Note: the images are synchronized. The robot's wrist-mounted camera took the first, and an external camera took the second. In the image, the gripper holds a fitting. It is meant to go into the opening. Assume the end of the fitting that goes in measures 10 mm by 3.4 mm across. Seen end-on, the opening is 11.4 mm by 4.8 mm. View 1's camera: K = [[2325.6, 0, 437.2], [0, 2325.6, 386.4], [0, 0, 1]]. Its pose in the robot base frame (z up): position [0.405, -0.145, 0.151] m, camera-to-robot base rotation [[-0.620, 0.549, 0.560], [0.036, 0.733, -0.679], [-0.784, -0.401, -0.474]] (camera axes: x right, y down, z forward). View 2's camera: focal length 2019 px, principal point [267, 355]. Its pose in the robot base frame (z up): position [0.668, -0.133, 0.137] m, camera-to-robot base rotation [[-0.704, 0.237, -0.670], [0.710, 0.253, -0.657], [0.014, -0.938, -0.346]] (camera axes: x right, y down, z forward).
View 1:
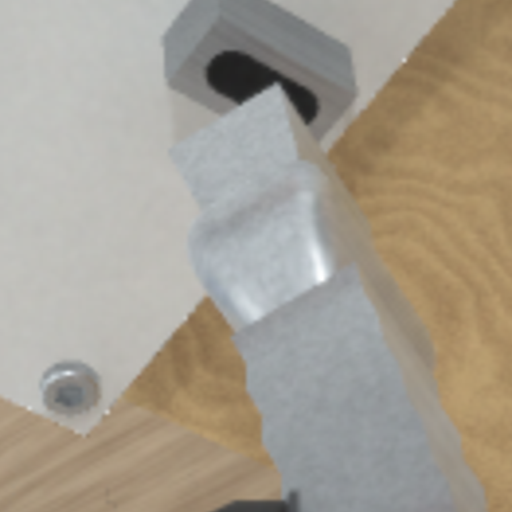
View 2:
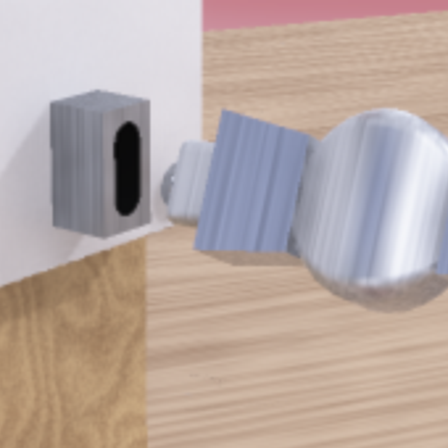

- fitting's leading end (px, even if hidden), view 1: [258, 155]
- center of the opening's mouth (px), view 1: [262, 90]
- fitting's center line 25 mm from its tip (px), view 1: [311, 296]
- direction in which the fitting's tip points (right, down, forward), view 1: [-0.23, -0.52, 0.82]
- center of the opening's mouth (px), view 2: [127, 169]
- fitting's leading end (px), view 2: [179, 181]
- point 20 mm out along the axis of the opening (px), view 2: [264, 199]
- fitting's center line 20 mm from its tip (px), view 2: [339, 205]
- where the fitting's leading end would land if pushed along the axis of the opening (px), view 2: [120, 168]
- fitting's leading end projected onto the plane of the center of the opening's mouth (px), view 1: [252, 98]
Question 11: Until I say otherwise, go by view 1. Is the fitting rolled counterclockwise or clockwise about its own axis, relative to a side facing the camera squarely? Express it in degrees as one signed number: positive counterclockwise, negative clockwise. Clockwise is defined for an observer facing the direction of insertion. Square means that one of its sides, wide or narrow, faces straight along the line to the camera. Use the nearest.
12
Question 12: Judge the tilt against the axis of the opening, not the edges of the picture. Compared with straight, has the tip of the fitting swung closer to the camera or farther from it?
farther
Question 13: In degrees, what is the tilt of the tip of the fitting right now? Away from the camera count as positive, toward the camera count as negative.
+8°
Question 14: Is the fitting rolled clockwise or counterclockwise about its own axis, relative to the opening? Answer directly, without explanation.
clockwise
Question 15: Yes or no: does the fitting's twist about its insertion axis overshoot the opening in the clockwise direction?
Yes
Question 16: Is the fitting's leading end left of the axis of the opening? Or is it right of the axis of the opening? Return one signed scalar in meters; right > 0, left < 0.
-0.0010
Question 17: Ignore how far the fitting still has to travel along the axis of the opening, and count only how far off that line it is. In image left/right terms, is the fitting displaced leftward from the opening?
Yes
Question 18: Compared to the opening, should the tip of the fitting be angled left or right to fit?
Right.
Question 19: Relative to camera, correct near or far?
Near
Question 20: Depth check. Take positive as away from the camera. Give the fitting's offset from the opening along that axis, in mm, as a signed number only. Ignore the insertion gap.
+0.7
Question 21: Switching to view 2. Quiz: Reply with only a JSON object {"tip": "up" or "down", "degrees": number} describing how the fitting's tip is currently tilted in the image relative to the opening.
{"tip": "down", "degrees": 3}
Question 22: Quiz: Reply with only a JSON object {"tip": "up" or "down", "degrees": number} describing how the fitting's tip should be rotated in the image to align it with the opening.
{"tip": "up", "degrees": 3}
